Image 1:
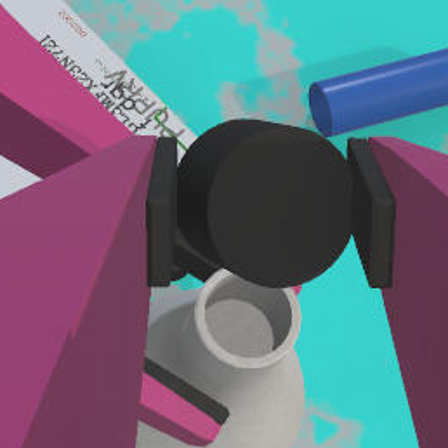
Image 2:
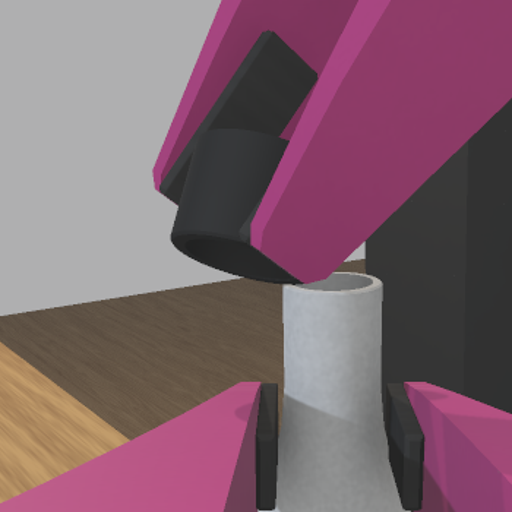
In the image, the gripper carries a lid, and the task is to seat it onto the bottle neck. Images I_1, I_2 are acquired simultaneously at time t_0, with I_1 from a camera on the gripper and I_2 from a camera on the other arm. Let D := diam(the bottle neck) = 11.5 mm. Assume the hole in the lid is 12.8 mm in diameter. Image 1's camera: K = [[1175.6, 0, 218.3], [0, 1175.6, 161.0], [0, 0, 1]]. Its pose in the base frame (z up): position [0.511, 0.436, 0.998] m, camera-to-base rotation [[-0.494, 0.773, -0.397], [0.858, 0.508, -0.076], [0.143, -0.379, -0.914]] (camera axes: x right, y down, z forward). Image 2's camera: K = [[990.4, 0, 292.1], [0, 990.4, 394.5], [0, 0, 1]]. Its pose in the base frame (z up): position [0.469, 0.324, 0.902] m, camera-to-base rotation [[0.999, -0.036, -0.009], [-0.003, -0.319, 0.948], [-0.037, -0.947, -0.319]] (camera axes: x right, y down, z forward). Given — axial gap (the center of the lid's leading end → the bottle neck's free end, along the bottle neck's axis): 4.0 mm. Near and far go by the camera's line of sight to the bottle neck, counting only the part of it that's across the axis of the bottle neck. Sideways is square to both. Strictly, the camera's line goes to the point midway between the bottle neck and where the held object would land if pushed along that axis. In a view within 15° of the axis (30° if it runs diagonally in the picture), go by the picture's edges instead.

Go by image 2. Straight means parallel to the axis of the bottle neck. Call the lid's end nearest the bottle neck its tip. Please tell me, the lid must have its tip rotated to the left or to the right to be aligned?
To the right.

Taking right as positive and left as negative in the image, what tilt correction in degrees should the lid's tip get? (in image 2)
15°

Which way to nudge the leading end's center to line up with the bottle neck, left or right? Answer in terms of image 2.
Right

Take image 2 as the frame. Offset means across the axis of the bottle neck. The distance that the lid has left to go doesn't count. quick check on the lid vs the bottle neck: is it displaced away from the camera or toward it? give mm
toward the camera, 7.1 mm

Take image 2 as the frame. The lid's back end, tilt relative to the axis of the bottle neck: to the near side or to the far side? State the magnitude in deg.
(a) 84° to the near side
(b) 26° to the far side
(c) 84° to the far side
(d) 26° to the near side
b

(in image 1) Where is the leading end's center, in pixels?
(242, 193)

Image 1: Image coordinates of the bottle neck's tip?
(248, 314)

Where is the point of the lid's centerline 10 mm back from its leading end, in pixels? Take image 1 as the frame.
(279, 205)

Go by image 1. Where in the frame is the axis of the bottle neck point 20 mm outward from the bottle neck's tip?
(281, 260)

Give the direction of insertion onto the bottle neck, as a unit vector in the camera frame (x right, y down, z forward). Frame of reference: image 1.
[-0.13, 0.36, 0.92]

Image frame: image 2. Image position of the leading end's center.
(242, 260)

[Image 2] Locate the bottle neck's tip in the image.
(332, 281)

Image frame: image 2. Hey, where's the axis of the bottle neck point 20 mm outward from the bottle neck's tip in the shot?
(332, 101)

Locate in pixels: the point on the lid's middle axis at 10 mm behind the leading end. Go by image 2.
(265, 173)

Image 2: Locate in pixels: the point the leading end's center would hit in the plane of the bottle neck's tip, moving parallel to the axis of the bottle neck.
(243, 297)

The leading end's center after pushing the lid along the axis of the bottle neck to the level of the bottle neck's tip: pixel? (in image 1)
(237, 205)
